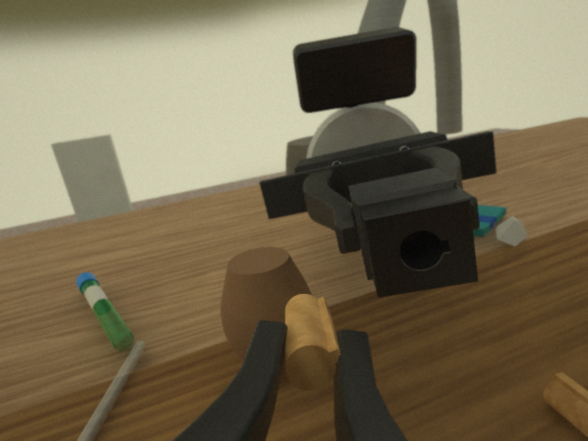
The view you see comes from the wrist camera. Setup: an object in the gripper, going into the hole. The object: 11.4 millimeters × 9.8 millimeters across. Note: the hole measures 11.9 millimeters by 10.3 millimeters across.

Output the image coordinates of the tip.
(303, 311)
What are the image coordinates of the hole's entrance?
(421, 251)
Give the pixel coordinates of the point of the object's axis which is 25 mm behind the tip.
(310, 364)
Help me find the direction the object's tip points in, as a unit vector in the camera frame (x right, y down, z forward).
[-0.03, -0.18, 0.98]
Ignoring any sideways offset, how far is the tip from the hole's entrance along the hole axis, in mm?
2 mm
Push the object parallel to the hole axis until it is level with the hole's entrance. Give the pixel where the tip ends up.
(304, 308)
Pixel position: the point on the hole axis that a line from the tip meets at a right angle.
(423, 253)
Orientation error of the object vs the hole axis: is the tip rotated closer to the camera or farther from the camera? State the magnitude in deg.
farther, 5°
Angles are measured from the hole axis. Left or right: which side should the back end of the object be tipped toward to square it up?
Left
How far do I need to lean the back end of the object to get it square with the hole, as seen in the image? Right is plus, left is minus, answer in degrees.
-8°
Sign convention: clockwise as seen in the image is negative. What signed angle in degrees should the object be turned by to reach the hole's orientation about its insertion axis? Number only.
-14
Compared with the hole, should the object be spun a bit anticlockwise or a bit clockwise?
clockwise
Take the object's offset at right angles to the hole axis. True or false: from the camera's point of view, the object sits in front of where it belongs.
False
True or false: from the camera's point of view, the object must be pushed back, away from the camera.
False
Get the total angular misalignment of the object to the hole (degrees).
9°
